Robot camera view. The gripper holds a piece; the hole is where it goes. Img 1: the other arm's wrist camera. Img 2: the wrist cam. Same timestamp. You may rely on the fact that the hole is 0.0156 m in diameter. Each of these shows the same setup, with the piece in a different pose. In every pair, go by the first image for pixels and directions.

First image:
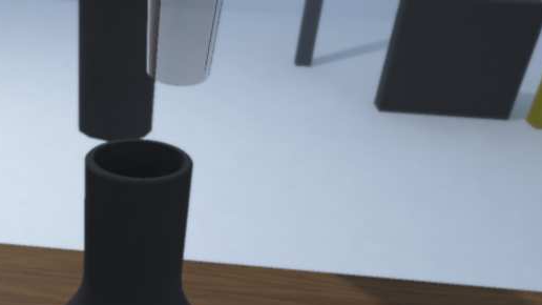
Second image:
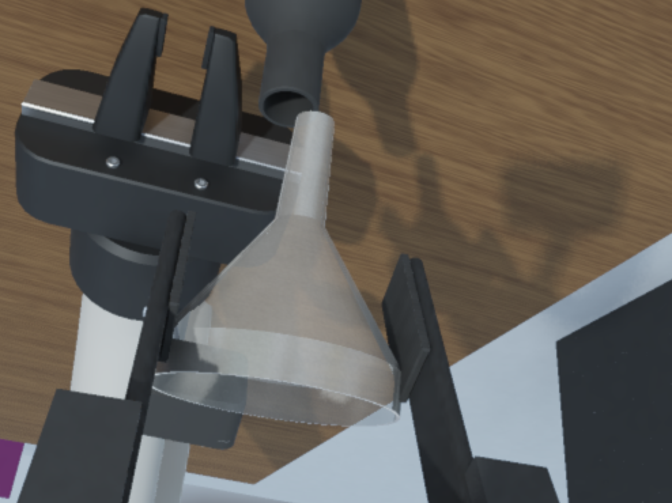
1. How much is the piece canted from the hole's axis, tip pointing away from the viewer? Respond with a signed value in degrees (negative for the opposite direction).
+10
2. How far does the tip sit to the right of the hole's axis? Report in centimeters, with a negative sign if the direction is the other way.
+0.56

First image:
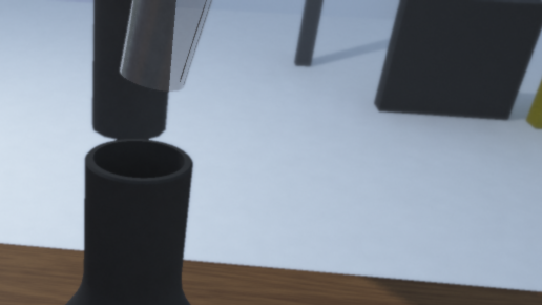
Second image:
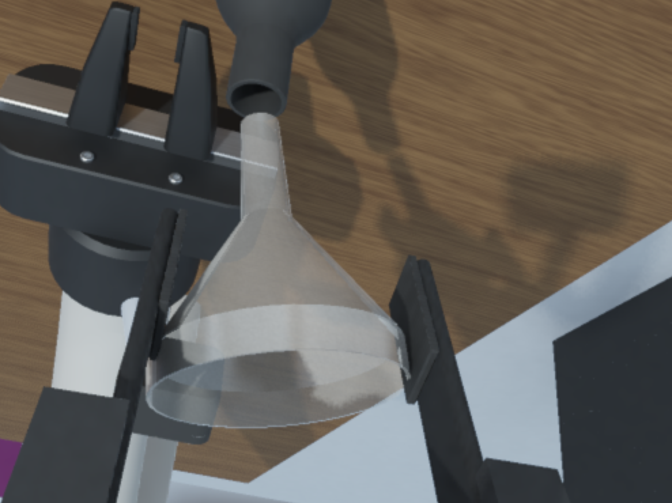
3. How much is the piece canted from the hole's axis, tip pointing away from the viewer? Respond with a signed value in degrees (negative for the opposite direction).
0
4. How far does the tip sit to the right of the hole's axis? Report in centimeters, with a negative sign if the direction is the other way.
+0.14

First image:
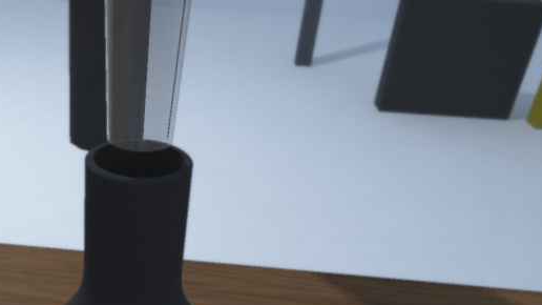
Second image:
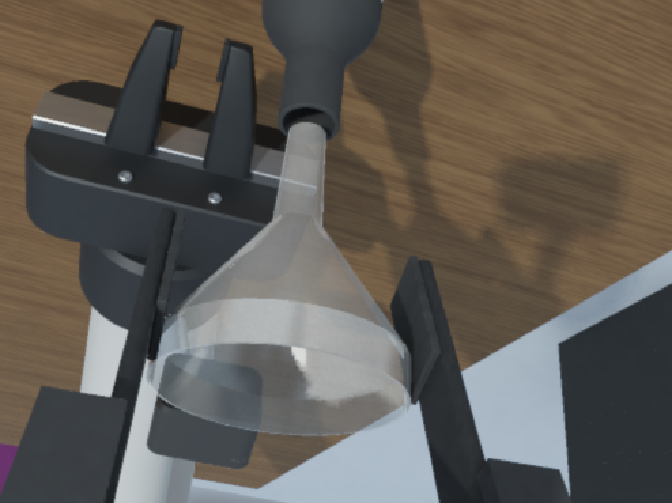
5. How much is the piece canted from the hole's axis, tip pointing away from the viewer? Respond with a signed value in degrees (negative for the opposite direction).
0
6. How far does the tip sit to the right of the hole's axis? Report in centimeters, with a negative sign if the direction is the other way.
0.00

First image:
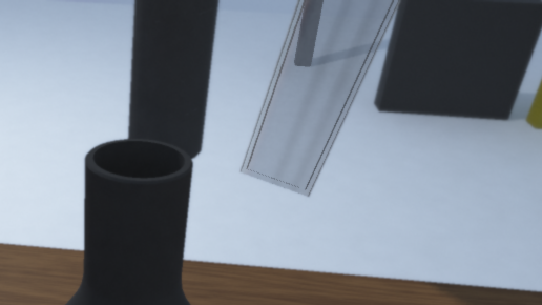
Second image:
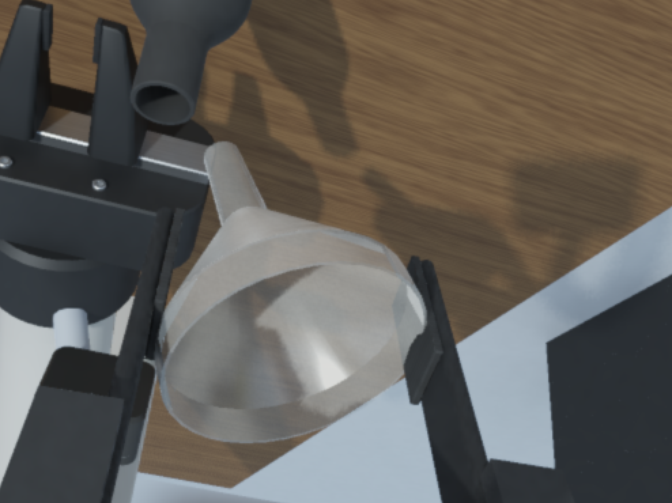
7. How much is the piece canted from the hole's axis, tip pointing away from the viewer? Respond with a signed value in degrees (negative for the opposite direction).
-23
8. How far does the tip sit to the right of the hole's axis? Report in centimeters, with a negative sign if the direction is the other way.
+2.16
